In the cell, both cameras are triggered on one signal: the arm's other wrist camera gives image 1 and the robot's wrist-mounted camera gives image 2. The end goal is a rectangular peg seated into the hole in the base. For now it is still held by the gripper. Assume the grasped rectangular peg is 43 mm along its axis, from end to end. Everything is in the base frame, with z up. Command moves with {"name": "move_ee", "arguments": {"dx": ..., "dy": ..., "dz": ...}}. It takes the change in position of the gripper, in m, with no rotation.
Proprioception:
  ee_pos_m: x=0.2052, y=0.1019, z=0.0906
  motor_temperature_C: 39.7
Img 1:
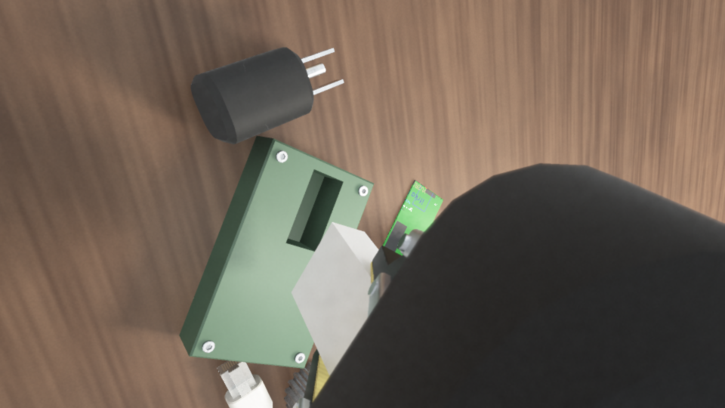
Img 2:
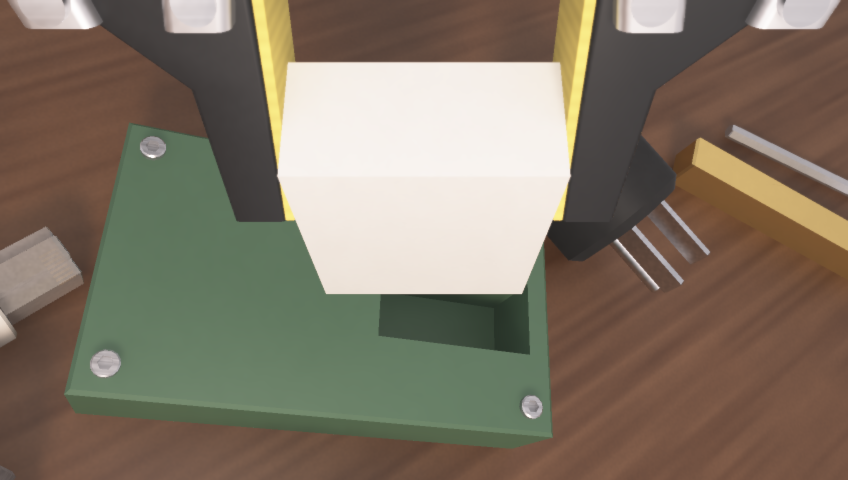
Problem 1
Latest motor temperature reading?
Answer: 39.7 C
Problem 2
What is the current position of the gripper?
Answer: x=0.2052, y=0.1019, z=0.0906
